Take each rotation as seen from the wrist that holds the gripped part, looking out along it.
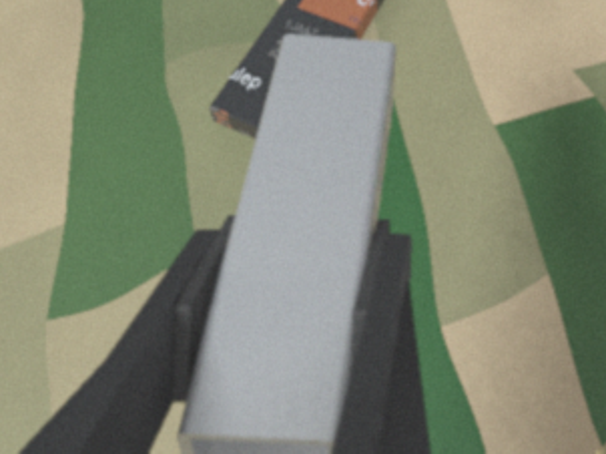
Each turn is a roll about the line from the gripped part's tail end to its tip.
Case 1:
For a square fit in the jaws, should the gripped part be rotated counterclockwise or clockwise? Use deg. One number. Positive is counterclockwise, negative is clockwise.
5

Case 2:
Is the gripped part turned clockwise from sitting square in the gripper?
yes

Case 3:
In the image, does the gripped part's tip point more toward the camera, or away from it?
away
